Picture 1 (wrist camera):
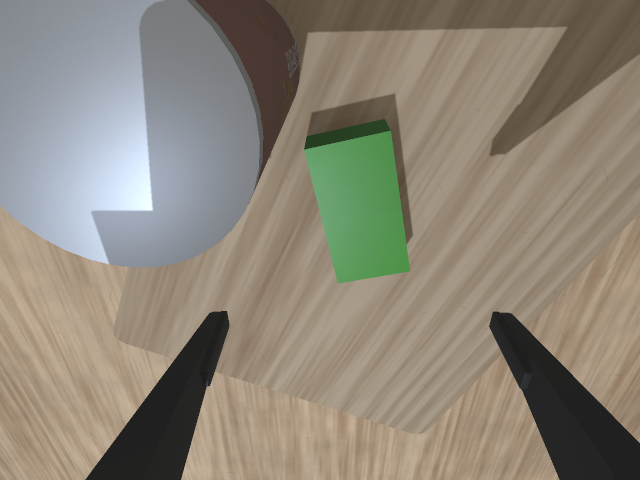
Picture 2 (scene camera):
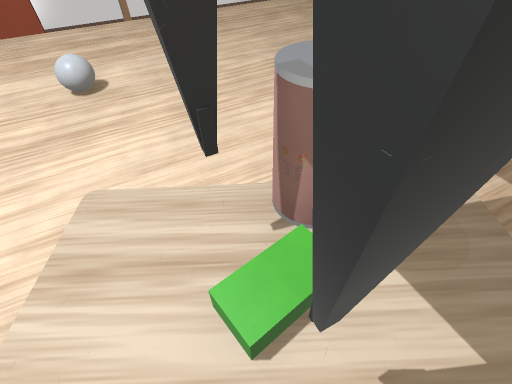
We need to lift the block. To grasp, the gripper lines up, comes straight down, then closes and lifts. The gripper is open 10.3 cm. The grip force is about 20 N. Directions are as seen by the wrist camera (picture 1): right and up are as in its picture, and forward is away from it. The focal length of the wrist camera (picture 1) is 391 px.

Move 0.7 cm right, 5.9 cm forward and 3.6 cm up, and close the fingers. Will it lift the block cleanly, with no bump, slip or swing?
Yes

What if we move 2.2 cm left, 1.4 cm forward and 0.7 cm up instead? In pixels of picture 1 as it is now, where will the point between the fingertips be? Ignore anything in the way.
(304, 295)

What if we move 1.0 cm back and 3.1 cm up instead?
(360, 240)

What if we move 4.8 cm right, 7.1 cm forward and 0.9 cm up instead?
(428, 277)

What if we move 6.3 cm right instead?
(517, 318)

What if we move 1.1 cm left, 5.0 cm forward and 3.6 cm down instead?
(327, 366)

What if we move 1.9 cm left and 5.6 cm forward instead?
(313, 297)

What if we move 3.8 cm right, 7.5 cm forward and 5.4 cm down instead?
(409, 384)
